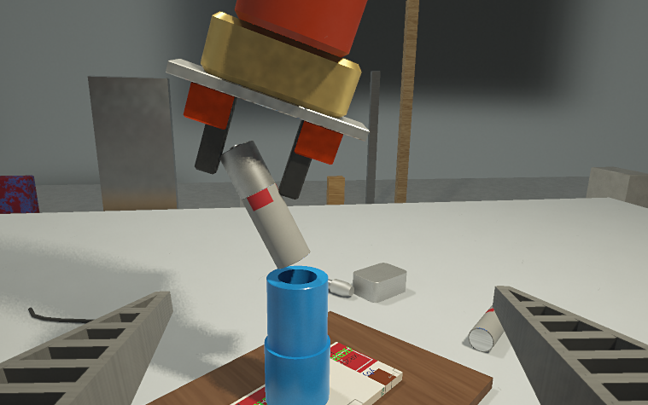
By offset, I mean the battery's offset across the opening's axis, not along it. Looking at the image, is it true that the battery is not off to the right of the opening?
Yes
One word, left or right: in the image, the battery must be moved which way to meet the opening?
right
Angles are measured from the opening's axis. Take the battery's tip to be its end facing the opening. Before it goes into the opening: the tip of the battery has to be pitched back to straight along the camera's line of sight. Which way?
Away from the lens
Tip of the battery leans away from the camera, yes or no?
No
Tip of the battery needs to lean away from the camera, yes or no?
Yes
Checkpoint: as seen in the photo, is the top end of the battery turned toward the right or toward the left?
left
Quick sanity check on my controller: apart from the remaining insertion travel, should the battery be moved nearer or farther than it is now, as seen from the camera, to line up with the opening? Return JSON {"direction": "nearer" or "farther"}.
{"direction": "farther"}
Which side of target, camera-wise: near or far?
Near.
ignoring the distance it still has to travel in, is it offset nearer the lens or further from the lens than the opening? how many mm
nearer the lens, 2 mm
